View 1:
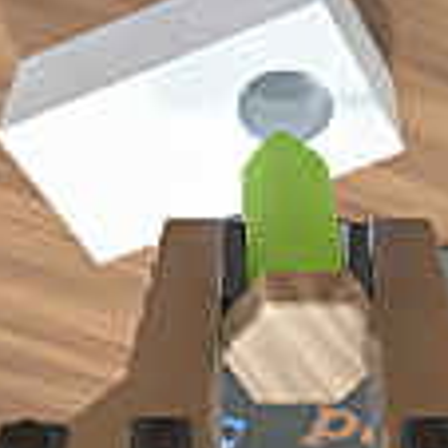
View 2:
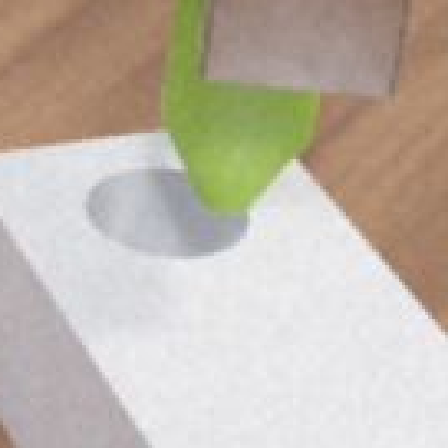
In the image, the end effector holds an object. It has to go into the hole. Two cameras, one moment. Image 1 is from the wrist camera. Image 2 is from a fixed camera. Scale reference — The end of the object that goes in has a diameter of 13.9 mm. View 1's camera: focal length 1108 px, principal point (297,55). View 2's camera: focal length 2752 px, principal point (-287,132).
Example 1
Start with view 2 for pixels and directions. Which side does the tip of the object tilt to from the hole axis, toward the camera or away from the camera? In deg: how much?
Toward, 3.9°

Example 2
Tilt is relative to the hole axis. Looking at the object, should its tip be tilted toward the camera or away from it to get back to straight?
away
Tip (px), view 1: (280,143)
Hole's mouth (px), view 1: (285,108)
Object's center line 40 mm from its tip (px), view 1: (303,339)
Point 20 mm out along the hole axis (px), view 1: (286,193)
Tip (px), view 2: (224,201)
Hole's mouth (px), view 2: (167,211)
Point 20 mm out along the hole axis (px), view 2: (191,25)
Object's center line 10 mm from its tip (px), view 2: (238,105)
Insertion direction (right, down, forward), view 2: [-0.02, 0.85, 0.53]
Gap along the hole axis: 2.3 mm
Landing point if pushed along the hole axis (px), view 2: (221,222)
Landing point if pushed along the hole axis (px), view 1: (280,134)
